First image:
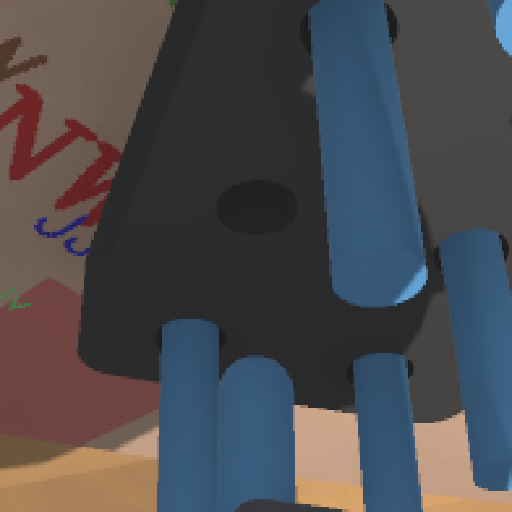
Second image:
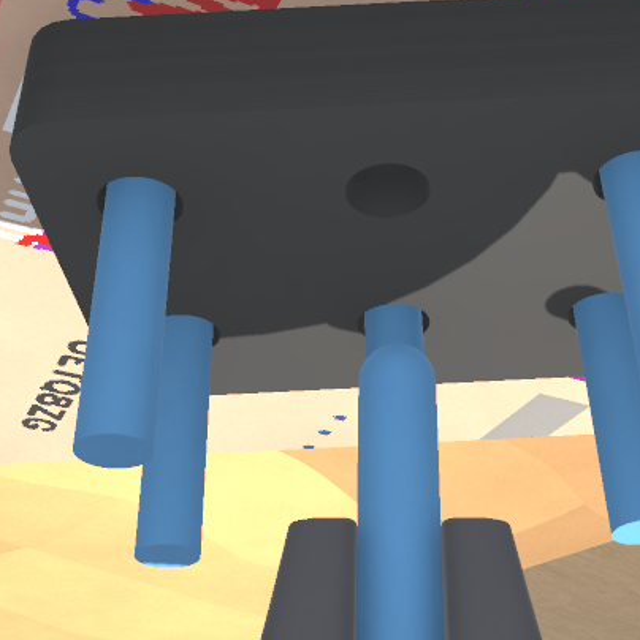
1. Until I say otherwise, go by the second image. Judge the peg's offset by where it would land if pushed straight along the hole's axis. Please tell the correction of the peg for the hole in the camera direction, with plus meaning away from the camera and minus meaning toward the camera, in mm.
+1 mm

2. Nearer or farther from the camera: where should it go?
farther

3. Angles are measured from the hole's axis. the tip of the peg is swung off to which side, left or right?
right
